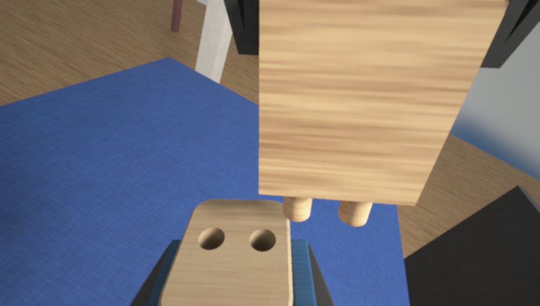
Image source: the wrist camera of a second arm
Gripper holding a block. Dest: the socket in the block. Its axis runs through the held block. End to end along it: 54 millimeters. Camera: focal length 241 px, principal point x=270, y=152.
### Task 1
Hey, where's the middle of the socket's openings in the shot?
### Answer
x=237, y=239
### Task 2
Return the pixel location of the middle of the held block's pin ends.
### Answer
x=323, y=214
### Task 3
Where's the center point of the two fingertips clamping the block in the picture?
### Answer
x=356, y=55
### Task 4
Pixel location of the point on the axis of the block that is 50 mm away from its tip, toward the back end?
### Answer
x=363, y=19
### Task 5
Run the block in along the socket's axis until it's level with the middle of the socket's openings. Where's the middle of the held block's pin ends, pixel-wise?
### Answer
x=319, y=236
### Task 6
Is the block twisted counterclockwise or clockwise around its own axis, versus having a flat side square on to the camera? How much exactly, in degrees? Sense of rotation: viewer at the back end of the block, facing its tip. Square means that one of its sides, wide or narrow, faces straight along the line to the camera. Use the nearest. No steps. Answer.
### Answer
Counterclockwise, 14°
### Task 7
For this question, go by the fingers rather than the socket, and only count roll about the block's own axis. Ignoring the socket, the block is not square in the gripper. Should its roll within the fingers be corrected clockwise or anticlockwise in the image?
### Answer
Clockwise
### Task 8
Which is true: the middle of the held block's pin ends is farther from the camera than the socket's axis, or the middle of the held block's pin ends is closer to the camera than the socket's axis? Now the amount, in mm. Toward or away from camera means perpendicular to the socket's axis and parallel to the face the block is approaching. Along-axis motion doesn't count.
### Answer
Farther, 2 mm
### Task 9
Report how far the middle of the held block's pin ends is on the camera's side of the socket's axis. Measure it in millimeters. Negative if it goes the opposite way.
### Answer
-2
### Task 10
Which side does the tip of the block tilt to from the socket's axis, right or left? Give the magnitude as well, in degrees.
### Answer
Left, 1°
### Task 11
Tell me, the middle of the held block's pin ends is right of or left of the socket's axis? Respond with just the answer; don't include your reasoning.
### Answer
Right
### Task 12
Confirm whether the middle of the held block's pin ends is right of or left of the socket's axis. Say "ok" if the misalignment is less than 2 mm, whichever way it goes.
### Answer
Right
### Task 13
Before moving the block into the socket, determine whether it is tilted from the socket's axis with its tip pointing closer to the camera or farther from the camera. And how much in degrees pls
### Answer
Closer, 3°
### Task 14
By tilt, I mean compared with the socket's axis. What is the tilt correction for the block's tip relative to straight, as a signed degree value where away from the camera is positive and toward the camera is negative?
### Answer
+3°
